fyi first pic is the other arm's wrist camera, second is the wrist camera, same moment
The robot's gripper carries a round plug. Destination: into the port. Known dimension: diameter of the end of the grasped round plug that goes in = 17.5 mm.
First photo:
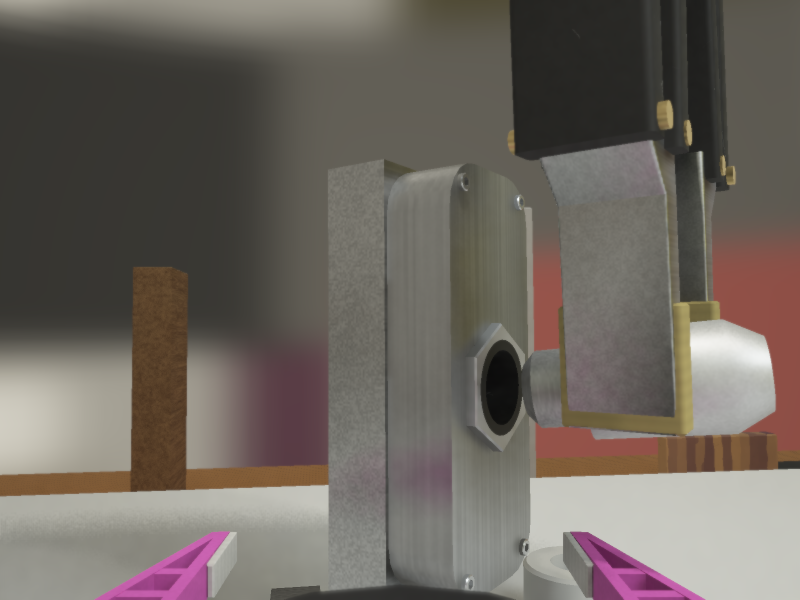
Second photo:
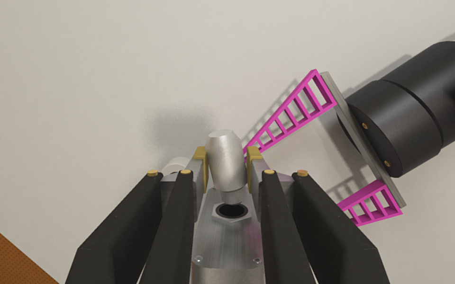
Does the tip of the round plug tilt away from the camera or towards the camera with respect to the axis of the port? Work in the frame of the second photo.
away
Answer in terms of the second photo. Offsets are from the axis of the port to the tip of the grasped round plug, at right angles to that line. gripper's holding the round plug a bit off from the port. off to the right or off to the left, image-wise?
to the right
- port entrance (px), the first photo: (502, 387)
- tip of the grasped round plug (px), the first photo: (528, 389)
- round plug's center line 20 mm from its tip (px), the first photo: (618, 383)
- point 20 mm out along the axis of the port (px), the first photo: (585, 391)
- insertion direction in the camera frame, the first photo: [-0.82, 0.03, 0.57]
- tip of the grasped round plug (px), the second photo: (235, 200)
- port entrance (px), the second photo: (231, 210)
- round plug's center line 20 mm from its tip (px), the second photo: (229, 174)
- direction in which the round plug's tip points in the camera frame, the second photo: [0.20, 0.93, 0.31]
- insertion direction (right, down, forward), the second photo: [0.00, 0.97, 0.23]
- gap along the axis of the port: 7 mm
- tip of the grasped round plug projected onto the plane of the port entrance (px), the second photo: (235, 210)
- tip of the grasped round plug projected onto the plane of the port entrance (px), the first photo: (498, 388)
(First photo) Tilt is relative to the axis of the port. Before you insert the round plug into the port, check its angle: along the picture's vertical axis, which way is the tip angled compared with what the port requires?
Down
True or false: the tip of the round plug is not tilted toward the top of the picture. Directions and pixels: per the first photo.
True
